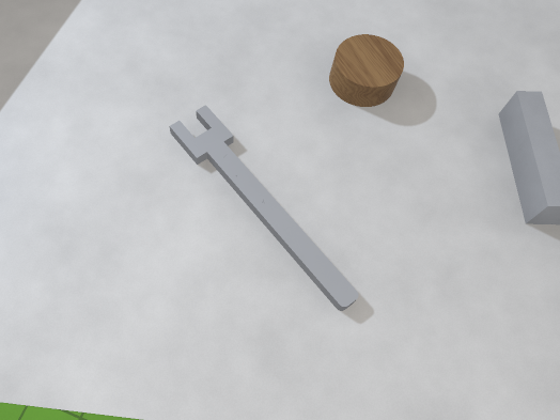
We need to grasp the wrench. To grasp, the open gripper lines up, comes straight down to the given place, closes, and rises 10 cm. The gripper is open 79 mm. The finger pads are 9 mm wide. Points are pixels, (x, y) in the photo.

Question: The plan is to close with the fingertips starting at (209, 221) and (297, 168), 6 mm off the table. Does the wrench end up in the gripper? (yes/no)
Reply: yes
